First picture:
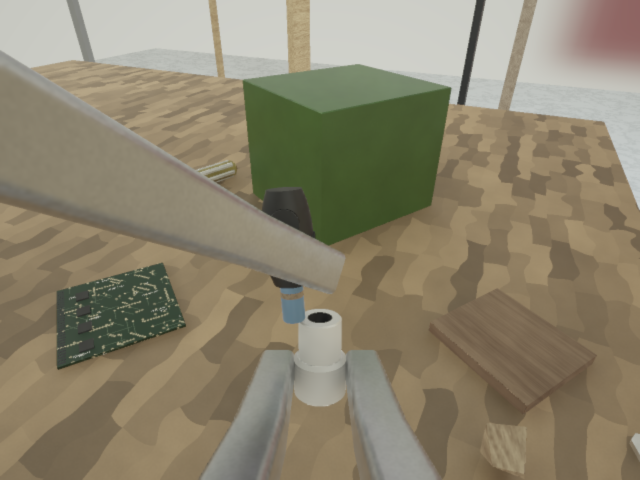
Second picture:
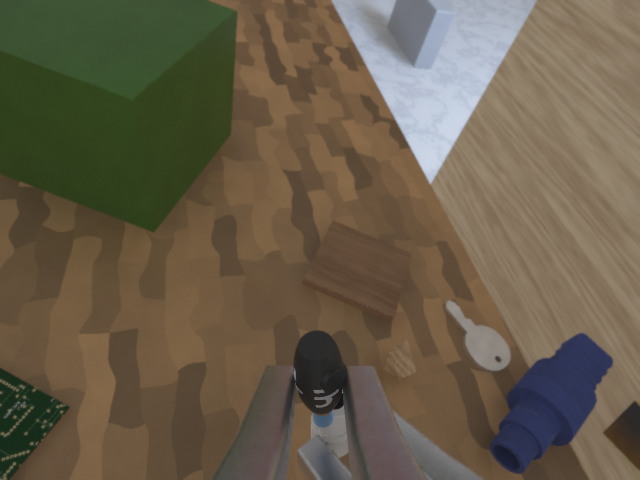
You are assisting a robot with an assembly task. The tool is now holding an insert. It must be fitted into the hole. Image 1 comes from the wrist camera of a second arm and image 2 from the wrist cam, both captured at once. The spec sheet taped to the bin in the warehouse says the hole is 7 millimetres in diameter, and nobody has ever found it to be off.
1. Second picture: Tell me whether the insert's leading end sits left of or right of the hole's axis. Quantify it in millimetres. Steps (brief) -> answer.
Leading end at (323, 418), hole at (334, 399)
Gap along the axis ≈ 0.9 mm
Pushed straight in, it lands at (323, 419)
Its miss has a component of 10.3 px left
Scale that way ≈ 3.23 px/mm
Offset = 10.3 / 3.23 = 3.2 mm
Answer: Left, 3.2 mm
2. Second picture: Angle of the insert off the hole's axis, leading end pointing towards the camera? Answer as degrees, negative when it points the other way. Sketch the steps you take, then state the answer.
Leading end at (323, 418)
30 mm back along its center line: (317, 357)
If it were straight, that would be at (324, 355)
The difference has a component of 2.2 px closer to the camera
At about 3.24 px/mm, that's 2.2 / 3.24 = 0.7 mm
Its tail end leans asin(0.7 / 30) = 1° that way, so its leading end points farther from the camera
Answer: -1
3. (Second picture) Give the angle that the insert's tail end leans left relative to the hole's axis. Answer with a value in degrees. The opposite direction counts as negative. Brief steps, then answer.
Leading end at (323, 418)
30 mm back along its center line: (317, 357)
If it were straight, that would be at (324, 355)
The difference has a component of 6.9 px left
At about 3.89 px/mm, that's 6.9 / 3.89 = 1.8 mm
Its tail end leans asin(1.8 / 30) = 3° that way, so its leading end points right
Answer: 3
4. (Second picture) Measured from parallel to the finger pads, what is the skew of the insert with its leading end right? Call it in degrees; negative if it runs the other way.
3
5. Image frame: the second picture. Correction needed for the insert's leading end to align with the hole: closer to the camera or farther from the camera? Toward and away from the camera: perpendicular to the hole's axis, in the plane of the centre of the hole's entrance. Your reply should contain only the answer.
Farther
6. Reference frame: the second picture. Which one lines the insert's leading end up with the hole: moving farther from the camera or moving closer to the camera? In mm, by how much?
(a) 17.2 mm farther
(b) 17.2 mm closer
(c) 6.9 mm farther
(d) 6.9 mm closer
c
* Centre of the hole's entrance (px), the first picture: (319, 317)
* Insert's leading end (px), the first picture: (294, 319)
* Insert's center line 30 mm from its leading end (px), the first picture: (285, 210)
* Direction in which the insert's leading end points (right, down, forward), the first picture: [0.06, 0.97, 0.24]
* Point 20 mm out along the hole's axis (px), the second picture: (336, 360)
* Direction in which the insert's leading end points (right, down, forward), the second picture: [0.06, 0.78, 0.62]
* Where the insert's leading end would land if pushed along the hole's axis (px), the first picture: (294, 322)
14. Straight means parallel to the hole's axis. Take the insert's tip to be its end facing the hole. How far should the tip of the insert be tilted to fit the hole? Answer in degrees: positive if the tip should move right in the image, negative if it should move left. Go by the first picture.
-3°
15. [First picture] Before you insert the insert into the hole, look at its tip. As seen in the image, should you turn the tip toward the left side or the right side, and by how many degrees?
The left side, 3 degrees
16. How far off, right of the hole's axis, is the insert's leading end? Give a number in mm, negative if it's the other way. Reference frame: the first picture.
-7.1
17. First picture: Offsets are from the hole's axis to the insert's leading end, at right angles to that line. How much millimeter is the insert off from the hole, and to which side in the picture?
7.1 mm to the left
